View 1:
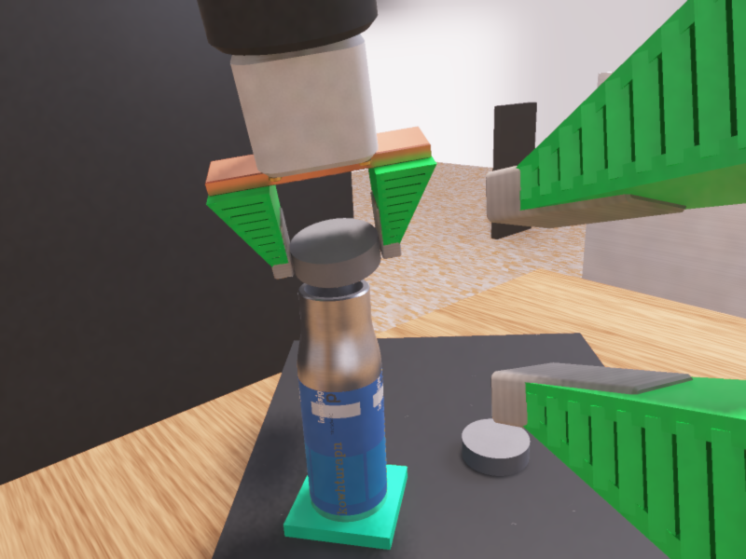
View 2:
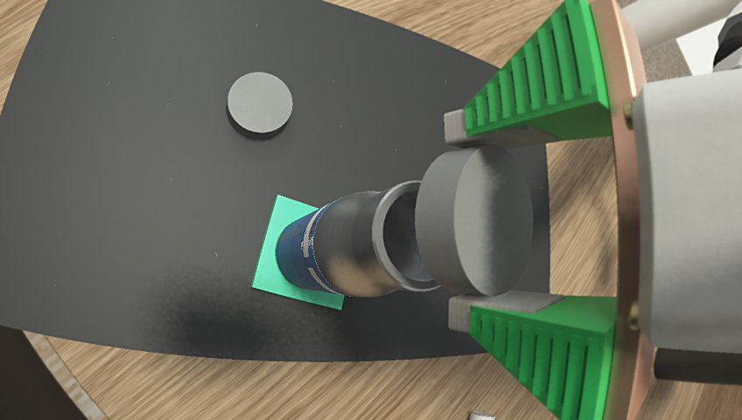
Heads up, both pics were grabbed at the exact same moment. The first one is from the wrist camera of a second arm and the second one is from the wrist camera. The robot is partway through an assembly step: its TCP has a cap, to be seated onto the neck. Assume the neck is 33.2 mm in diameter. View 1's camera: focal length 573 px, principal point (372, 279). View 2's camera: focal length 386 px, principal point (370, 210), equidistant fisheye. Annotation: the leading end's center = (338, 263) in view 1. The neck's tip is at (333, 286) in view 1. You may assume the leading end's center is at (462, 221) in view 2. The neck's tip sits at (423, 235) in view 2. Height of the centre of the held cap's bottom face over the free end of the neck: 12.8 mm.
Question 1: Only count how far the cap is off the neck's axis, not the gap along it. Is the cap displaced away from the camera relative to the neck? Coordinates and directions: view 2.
Yes
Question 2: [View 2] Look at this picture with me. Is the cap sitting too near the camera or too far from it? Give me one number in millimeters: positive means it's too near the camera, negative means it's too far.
-5.1 mm
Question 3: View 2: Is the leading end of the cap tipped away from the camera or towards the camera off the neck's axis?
Towards
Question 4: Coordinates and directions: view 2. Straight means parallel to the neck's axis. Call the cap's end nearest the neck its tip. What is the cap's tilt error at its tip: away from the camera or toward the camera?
The tip is off by 13° toward the camera.
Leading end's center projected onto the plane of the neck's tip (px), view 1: (339, 289)
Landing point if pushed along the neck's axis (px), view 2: (436, 226)
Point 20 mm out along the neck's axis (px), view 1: (330, 245)
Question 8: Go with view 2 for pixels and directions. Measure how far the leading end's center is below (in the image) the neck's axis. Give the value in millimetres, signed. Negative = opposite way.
-1.9
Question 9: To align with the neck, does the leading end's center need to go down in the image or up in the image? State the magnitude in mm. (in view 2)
1.9 mm down
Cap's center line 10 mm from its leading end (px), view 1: (334, 243)
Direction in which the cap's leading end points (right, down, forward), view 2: [-0.64, 0.04, 0.77]
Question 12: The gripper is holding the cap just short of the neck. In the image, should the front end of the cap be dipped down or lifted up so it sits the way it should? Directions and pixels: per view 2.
down
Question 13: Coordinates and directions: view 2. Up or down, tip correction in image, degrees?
Down 8°
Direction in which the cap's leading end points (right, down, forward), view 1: [0.12, 0.82, 0.55]
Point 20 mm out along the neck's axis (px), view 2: (467, 227)
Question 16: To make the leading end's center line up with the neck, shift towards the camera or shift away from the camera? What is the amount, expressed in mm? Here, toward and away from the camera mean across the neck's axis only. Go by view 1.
4.7 mm away
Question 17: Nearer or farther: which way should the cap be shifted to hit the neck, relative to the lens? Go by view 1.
Farther
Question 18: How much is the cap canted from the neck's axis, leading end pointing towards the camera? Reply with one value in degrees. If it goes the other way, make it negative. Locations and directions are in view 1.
-14
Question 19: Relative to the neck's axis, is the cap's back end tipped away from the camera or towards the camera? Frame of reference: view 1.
Towards
